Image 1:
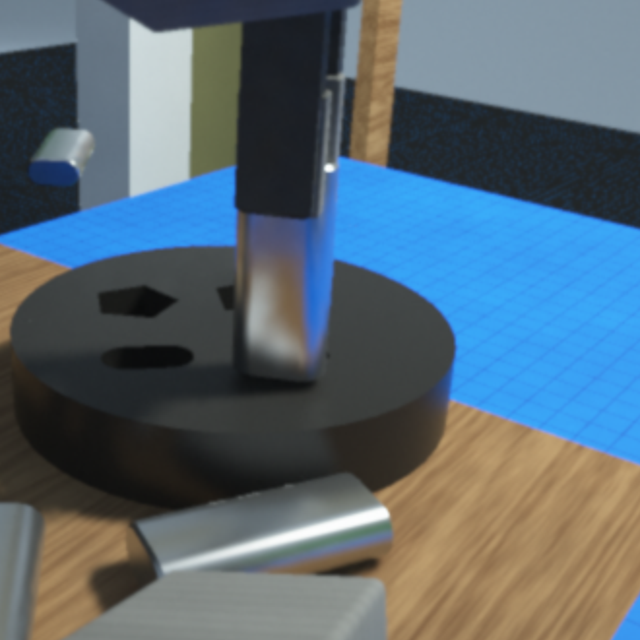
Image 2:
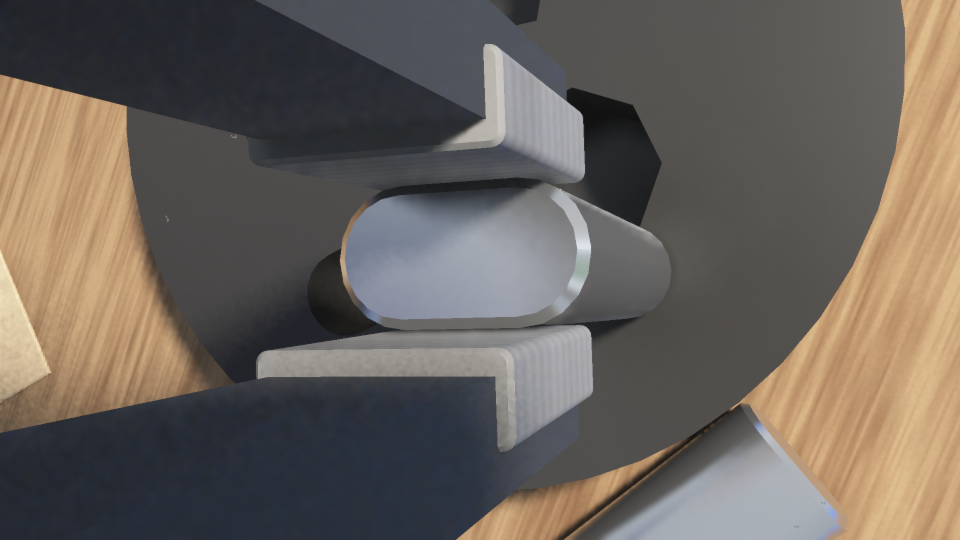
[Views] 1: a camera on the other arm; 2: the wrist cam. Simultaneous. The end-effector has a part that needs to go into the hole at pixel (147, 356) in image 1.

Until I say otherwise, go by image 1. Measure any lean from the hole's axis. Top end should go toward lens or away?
toward
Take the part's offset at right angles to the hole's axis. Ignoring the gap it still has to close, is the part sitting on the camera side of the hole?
Yes
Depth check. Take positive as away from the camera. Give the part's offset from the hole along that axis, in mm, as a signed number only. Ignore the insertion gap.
-10.8
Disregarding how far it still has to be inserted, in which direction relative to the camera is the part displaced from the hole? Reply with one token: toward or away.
toward
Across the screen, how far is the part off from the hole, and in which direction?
40.8 mm to the right
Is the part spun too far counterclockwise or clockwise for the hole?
Clockwise
